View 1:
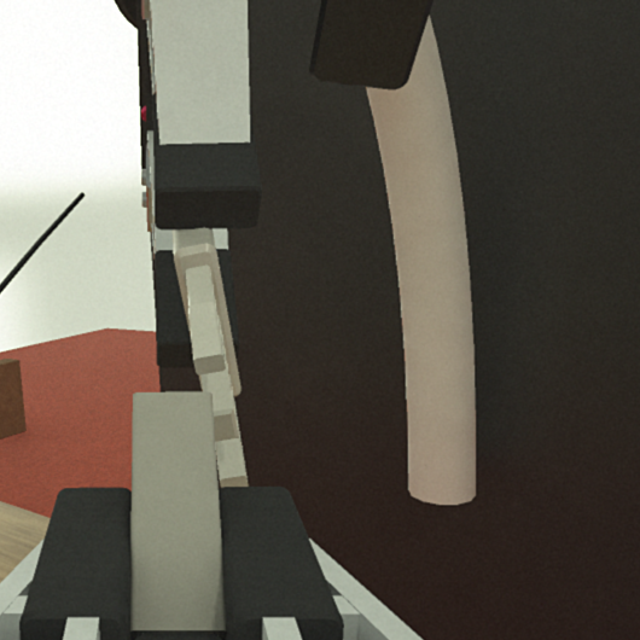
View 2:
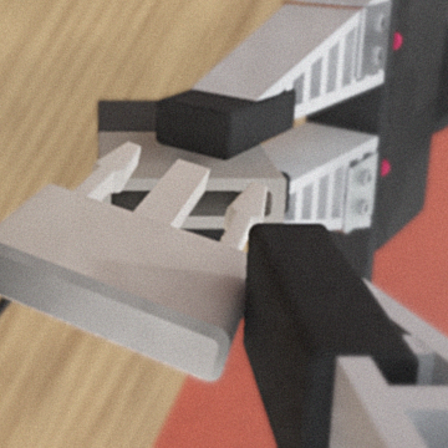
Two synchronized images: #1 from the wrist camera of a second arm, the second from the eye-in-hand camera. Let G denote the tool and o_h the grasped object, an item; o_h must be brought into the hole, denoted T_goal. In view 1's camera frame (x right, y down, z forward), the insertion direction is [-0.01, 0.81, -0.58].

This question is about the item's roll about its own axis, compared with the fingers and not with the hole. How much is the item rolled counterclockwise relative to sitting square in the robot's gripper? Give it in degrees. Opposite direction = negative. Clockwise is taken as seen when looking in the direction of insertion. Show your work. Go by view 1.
Across its tip, its midline runs from (208,429) to (236,425)
Square in the fingers, that would run from (208,427) to (236,427)
So it's rolled about 11° clockwise
Answer: -11

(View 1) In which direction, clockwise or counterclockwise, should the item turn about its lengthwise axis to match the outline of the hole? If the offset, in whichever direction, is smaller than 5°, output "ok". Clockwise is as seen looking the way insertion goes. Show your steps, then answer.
Across its tip, its midline runs from (208,429) to (236,425)
Matched to the hole, that would run from (208,427) to (236,427)
So it's rolled about 11° clockwise
Answer: Counterclockwise

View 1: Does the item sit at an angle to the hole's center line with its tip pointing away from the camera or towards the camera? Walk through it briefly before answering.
Tip at (222,427)
30 mm back along its center line: (208,319)
If it were straight, that would be at (211,268)
The difference has a component of 40.8 px away from the camera
At about 3.73 px/mm, that's 40.8 / 3.73 = 10.9 mm
Its tail end leans asin(10.9 / 30) = 21° that way, so its tip points towards the camera
Answer: Towards

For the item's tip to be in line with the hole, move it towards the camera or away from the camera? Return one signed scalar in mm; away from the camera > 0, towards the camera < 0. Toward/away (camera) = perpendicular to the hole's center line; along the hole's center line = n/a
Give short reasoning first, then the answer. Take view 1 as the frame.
View 1: tip at (222,427), hole at (171,456)
View 2: tip at (192,173), hole at (191,203)
Let g be the gap along the axis, d the offset away from view 1's camera, and s the offset to the right in view 1
s ≈ 7.3 mm
In view 1 it looks 3.9 mm out along the axis: 0.89 g - 0.45 d + 0.02 s = 3.9
In view 2 it looks 1.7 mm across the axis (right is positive): -0.93 d + 0.36 s = 1.7
Solving: g = 4.7 mm, d = 1.0 mm
Answer: -1.0
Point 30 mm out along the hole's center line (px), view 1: (167,288)
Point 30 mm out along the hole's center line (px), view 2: (217,288)
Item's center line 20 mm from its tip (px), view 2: (157,219)
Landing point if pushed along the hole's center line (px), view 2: (188,164)
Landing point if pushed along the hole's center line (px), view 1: (224,457)
